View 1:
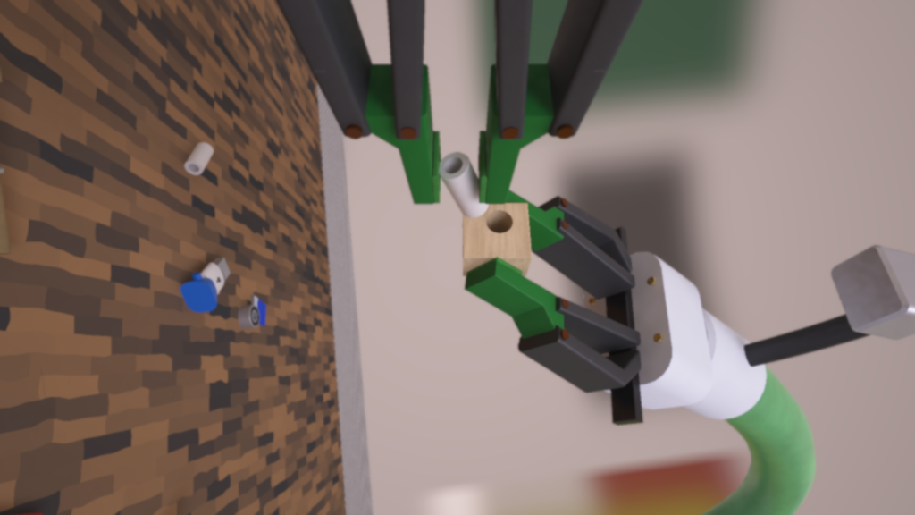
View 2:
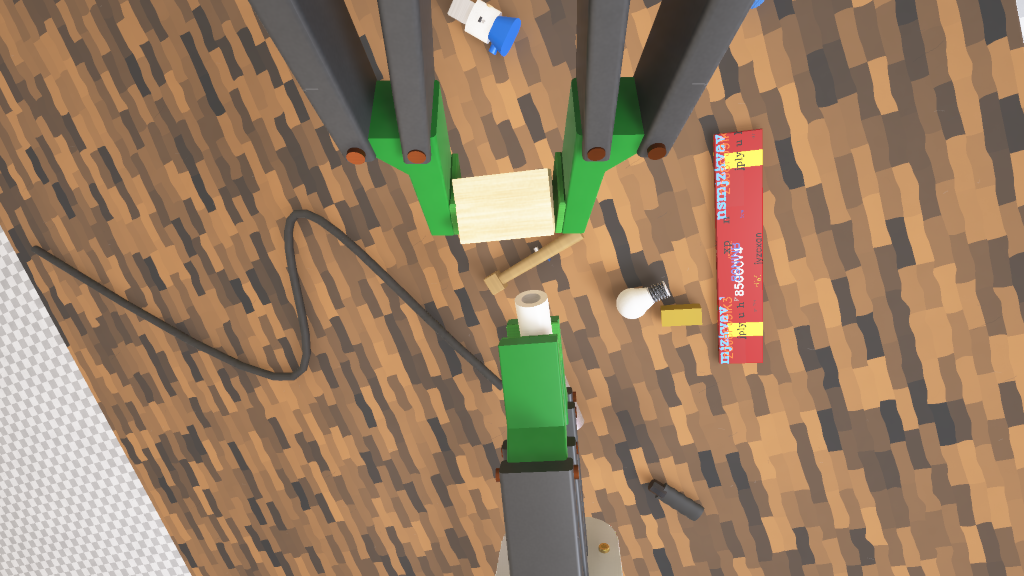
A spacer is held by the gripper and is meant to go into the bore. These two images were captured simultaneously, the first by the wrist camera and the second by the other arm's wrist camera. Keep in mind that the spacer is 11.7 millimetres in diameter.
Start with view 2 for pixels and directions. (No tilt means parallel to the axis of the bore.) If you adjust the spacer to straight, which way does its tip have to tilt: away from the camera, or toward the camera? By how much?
Away from the camera, 17.5 degrees
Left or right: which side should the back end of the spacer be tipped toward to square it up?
Left
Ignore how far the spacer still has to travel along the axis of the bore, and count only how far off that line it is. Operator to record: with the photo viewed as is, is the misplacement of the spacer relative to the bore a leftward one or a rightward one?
Rightward
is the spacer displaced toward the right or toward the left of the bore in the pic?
toward the right
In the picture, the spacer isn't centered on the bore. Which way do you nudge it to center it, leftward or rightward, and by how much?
Leftward, 8 mm
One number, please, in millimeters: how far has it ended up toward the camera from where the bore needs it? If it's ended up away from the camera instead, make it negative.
-11 mm
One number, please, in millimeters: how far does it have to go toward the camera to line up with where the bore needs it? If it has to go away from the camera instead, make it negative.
+11 mm
